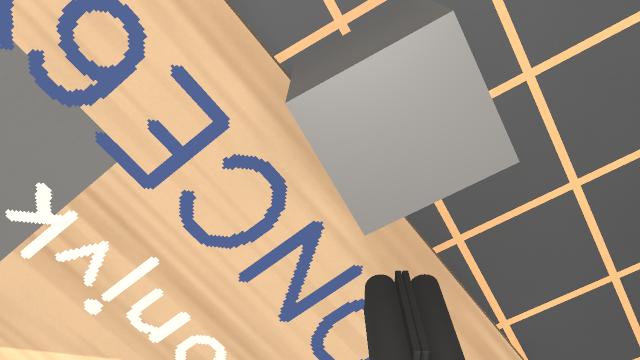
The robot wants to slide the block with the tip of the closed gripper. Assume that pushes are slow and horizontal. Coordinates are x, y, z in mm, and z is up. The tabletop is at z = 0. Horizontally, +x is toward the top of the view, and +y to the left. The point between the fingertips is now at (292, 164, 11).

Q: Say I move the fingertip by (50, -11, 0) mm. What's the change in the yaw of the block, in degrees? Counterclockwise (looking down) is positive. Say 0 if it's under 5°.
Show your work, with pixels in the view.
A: The push goes from (399, 295) to (478, 69).
In the view, it goes mostly up.
The center of mass is at (392, 105). Projected to the push's height, it's at (390, 100).
The push's line passes right of the center of mass.
Pushing up, right of the center of mass, turns it counterclockwise.
Answer: 40
